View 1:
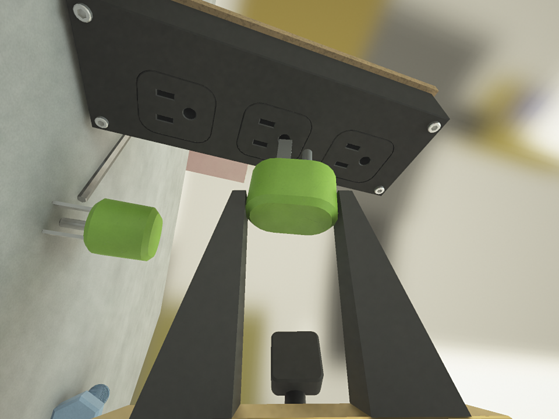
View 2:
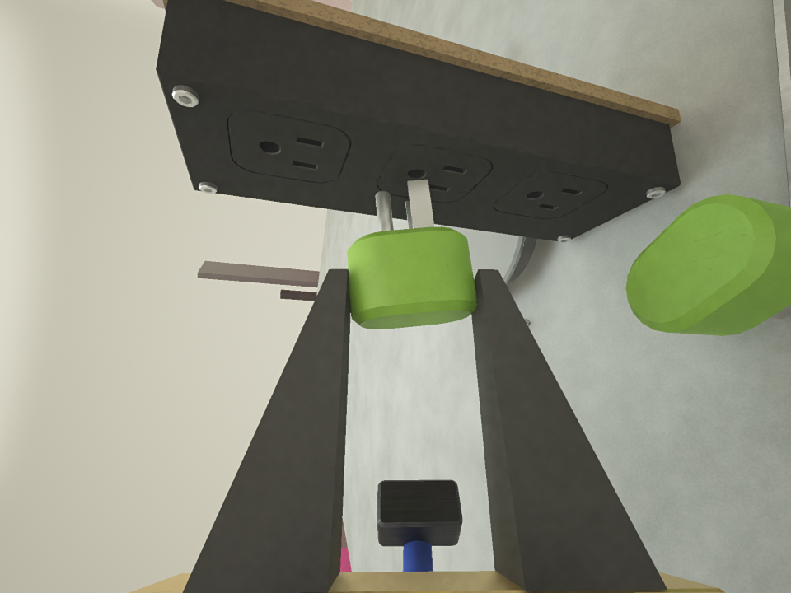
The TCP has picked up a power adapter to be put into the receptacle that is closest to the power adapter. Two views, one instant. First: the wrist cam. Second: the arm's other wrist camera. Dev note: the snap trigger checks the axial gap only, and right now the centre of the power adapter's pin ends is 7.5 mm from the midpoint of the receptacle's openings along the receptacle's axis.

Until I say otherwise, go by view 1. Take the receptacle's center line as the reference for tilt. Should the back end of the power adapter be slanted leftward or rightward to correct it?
It should be slanted rightward.
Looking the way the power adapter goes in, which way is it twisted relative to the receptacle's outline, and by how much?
Counterclockwise, 17°
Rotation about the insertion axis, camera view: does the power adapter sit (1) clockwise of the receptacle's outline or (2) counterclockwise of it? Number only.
2
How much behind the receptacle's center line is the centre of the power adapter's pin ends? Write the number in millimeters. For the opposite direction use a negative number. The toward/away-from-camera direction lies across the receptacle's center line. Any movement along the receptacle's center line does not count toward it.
4.1
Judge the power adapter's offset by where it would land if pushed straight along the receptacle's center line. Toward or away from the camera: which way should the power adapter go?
Toward the camera
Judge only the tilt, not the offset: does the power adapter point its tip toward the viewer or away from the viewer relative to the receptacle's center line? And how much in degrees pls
1° toward
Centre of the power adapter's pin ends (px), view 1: (295, 151)
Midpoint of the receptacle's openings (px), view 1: (273, 136)
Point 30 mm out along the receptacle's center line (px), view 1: (273, 177)
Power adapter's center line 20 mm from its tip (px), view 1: (293, 179)
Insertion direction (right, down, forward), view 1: [-0.01, -0.76, 0.65]
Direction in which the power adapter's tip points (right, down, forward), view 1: [0.09, -0.78, 0.63]
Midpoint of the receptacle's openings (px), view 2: (432, 177)
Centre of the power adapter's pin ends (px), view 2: (400, 192)
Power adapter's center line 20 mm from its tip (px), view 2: (407, 249)
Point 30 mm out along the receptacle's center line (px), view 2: (434, 261)
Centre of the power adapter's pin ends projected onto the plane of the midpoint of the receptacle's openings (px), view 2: (400, 171)
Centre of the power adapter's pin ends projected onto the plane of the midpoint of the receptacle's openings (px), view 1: (294, 142)
